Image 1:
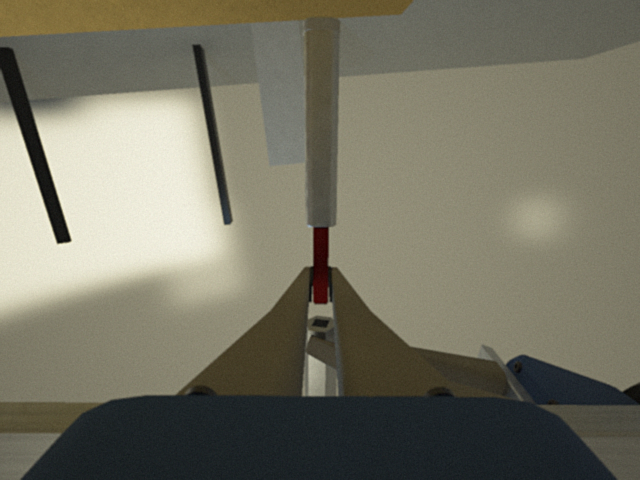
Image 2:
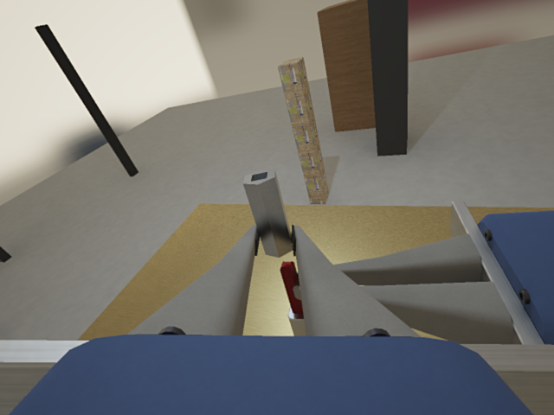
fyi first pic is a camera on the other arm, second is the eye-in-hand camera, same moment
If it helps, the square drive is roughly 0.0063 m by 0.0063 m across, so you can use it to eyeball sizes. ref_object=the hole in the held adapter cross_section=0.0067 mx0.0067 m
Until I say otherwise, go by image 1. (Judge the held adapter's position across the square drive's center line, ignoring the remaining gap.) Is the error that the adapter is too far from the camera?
Yes
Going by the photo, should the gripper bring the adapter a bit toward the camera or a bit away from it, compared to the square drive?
A bit toward the camera, 1.2 mm.
